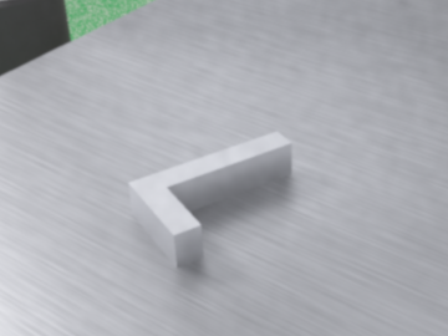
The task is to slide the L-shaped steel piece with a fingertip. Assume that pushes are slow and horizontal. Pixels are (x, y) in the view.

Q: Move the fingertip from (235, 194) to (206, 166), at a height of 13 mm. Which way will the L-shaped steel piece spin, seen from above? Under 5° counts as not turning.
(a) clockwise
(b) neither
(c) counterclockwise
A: c
